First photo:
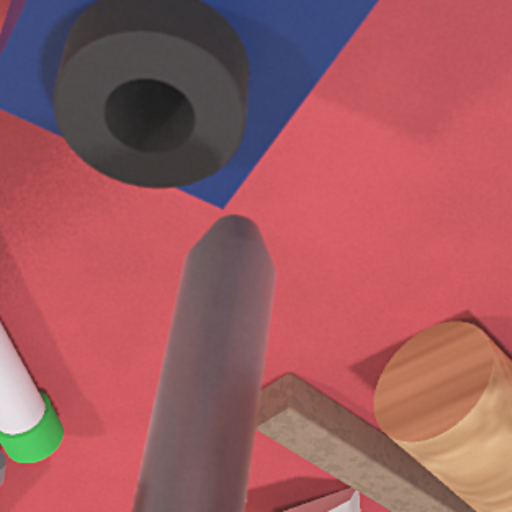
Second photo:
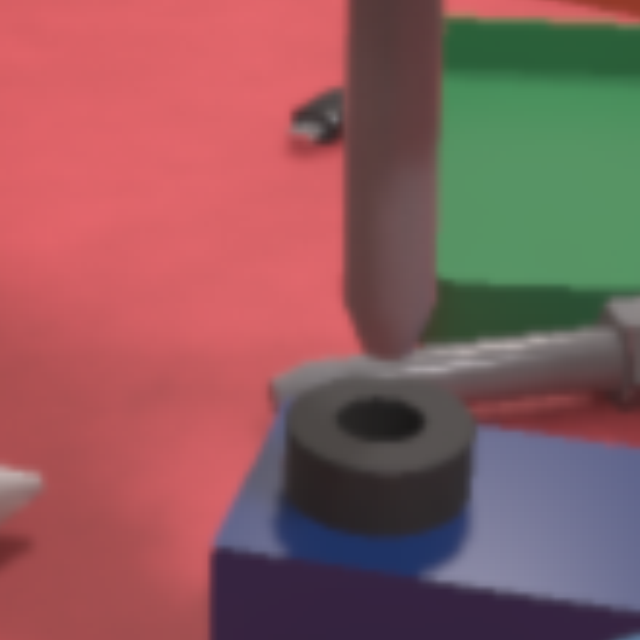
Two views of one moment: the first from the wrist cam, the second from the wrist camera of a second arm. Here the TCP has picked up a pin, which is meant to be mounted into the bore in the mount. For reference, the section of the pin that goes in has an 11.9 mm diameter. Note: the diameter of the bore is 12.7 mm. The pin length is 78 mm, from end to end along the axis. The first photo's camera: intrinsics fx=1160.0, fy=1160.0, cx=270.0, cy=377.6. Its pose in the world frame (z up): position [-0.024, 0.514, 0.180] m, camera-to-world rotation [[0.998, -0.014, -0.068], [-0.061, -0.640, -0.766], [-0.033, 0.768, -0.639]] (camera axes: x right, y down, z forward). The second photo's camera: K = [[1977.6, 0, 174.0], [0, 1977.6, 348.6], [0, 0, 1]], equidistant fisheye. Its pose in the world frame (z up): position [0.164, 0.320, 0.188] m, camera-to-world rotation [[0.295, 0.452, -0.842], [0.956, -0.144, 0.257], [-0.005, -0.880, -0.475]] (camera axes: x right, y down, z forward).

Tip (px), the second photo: [387, 350]
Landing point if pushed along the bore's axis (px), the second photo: [380, 471]
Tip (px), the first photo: [236, 233]
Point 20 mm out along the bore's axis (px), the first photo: [134, 215]
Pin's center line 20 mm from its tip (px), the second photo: [390, 202]
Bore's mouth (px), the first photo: [149, 116]
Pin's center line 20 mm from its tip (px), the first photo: [216, 347]
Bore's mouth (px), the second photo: [380, 419]
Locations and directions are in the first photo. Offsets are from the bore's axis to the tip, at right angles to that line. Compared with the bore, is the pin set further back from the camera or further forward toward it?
Further back
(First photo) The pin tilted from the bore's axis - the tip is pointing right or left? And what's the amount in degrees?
4° right
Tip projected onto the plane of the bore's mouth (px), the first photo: [243, 144]
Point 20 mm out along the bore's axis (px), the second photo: [387, 289]
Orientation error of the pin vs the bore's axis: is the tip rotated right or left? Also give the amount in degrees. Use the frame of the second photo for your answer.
1° right
